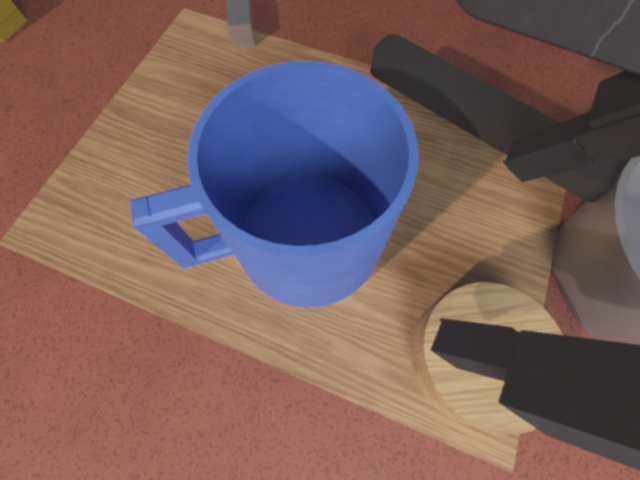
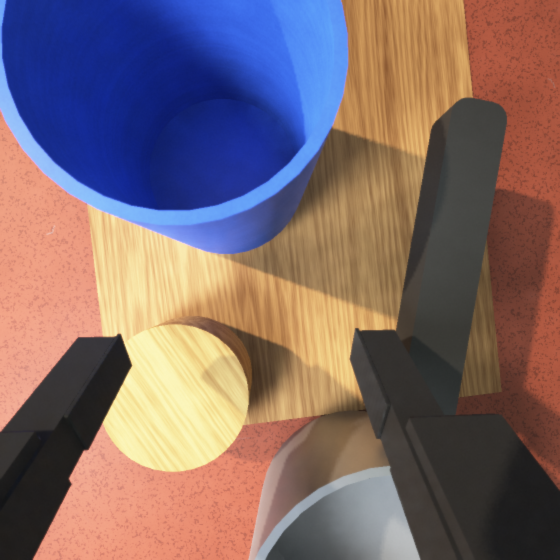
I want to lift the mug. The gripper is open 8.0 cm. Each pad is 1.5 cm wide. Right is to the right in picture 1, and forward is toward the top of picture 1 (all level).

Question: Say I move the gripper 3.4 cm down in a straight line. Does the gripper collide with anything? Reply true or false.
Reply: true
